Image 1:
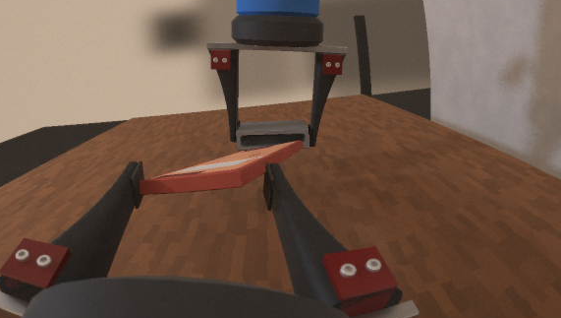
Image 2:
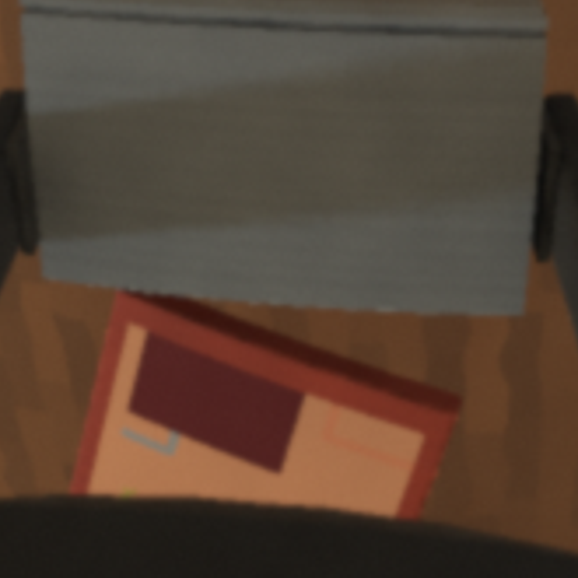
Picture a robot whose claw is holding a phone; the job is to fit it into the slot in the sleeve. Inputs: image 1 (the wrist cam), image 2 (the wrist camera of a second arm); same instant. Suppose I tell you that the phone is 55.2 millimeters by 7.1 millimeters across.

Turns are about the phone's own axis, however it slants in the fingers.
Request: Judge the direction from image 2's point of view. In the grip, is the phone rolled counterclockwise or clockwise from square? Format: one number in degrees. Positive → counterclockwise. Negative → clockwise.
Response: -12
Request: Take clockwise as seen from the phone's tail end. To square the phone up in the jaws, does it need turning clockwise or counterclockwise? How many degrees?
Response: 12° clockwise
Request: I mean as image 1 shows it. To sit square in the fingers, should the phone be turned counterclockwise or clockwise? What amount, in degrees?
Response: 12° clockwise
